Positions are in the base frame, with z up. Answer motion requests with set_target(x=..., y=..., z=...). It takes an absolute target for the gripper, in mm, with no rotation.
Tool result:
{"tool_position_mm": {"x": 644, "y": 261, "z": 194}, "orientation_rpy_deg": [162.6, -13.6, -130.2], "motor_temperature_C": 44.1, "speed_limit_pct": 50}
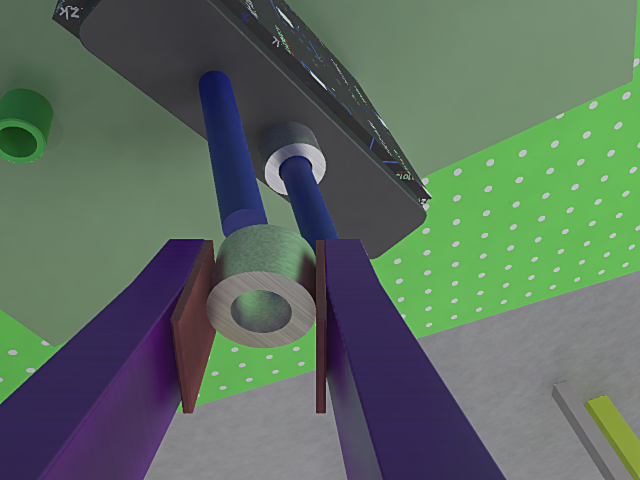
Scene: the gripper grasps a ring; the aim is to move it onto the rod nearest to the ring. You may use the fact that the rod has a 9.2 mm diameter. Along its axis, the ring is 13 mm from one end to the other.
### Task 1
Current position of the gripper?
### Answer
{"x": 644, "y": 261, "z": 194}
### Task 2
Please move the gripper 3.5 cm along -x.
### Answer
set_target(x=609, y=261, z=194)
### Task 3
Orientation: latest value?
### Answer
[162.6, -13.6, -130.2]
